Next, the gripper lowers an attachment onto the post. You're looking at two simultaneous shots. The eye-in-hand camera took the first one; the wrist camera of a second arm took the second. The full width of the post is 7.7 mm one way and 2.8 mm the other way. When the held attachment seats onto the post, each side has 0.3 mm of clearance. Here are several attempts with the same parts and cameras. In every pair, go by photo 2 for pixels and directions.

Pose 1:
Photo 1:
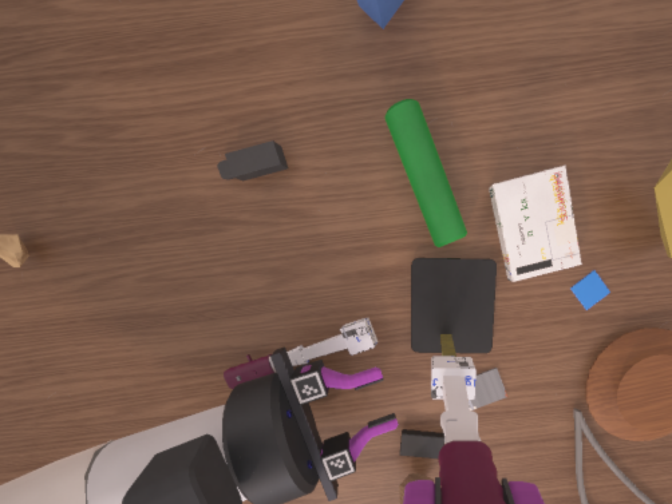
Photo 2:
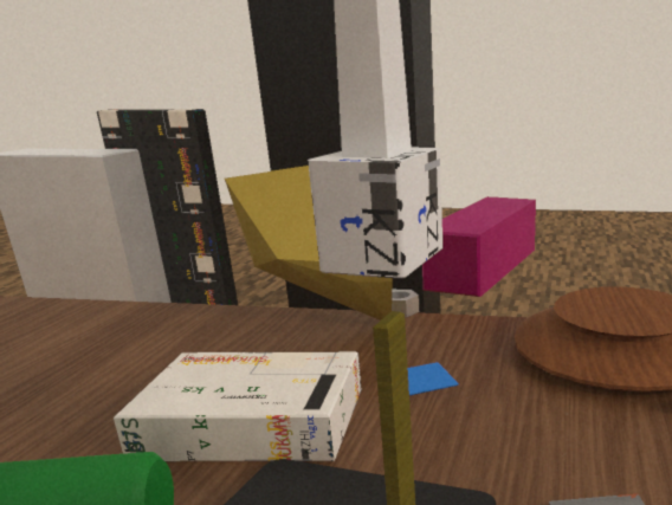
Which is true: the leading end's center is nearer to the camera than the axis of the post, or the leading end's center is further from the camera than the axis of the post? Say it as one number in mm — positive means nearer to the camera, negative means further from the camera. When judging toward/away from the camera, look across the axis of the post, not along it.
0
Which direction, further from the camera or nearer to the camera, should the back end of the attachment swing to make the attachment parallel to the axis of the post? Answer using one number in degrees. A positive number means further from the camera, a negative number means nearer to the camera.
0.0
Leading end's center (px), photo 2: (385, 259)
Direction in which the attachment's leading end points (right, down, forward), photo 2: [0.01, 0.91, 0.41]
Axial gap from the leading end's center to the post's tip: 11 mm

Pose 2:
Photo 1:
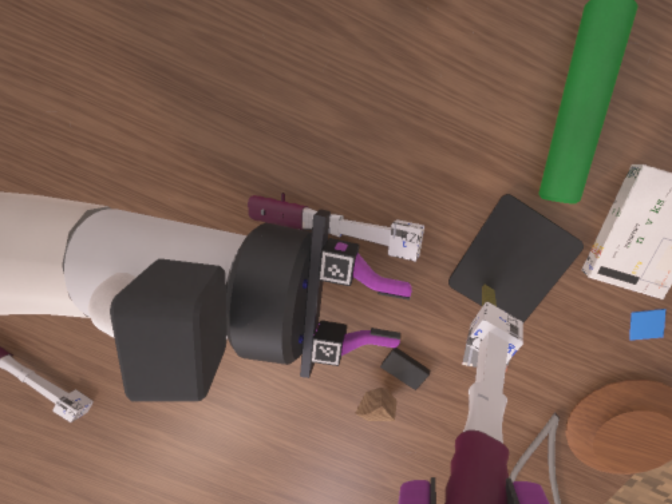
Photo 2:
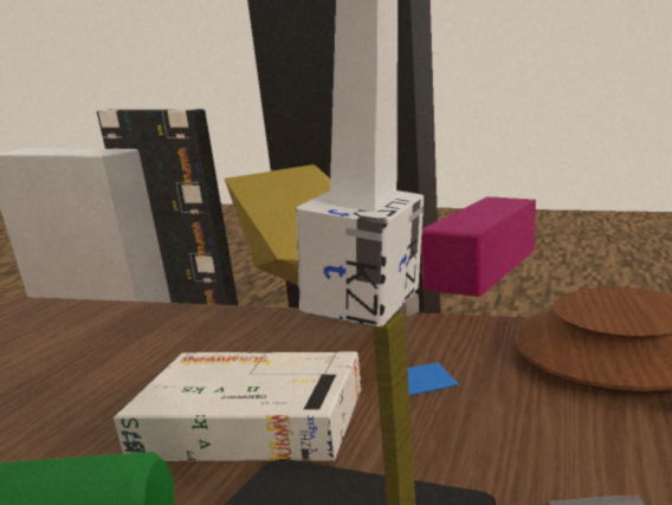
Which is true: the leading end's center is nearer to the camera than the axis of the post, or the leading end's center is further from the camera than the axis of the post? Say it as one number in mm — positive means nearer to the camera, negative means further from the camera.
-2
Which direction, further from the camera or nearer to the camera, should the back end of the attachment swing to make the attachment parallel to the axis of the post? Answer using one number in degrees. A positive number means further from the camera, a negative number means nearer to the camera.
4.9
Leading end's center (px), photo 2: (362, 298)
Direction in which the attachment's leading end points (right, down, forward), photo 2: [-0.10, 0.88, 0.47]
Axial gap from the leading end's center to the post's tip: 3 mm

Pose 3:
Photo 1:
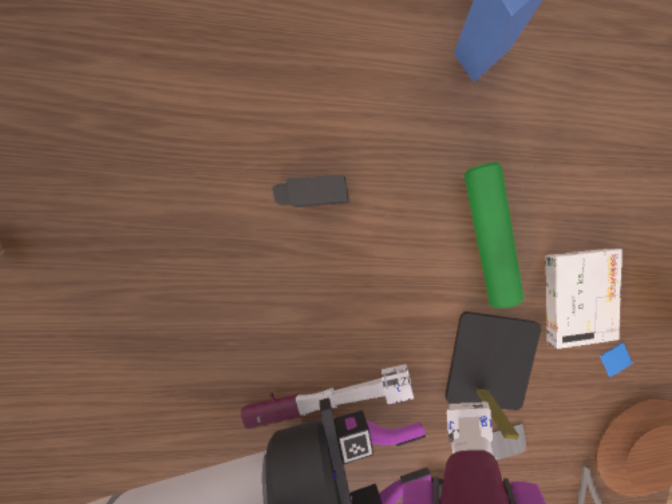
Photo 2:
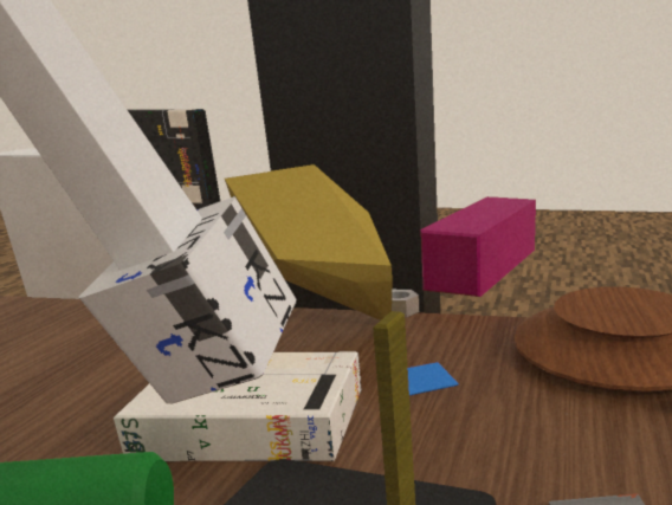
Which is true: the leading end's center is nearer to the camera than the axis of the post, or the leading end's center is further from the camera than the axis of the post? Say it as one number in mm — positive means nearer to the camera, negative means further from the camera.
18
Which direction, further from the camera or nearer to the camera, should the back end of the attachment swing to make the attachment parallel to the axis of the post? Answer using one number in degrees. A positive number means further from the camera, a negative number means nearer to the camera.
6.2
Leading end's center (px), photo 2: (236, 349)
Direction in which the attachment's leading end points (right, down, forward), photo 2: [0.33, 0.77, 0.55]
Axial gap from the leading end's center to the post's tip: 4 mm
